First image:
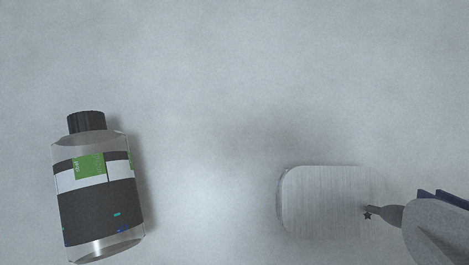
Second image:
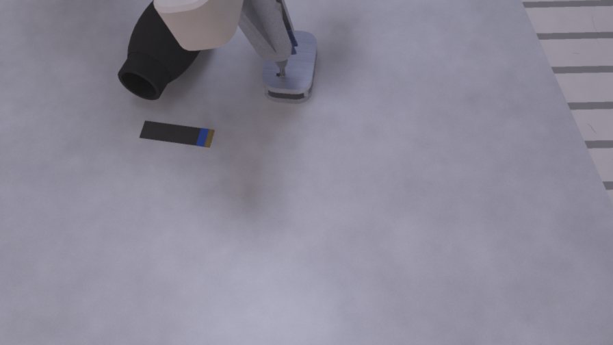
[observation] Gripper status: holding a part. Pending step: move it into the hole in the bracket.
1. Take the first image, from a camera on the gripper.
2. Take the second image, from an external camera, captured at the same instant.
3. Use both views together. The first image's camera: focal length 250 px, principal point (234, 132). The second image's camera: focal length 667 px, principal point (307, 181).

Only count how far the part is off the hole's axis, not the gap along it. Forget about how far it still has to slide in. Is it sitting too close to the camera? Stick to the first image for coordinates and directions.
Yes
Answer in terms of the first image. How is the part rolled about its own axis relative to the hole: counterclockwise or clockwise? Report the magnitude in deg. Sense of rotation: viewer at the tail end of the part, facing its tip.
Can't tell exactly from this view: somewhere between 41° clockwise and 10° clockwise. A closer look or another angle would help.
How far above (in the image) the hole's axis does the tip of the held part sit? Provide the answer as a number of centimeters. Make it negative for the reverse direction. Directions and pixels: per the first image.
0.33
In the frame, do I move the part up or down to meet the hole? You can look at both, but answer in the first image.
down
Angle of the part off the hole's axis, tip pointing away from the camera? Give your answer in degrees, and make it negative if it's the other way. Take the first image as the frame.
-7
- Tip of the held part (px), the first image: (367, 208)
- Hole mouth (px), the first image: (367, 215)
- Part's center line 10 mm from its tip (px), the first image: (381, 211)
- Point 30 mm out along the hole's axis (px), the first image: (410, 229)
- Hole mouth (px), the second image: (278, 74)
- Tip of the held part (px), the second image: (283, 74)
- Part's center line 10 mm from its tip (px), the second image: (282, 67)
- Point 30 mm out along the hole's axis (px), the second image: (275, 47)
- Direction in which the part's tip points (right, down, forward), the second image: [0.05, 0.38, 0.92]
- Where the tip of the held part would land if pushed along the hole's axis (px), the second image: (283, 75)
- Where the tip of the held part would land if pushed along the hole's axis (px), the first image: (366, 208)
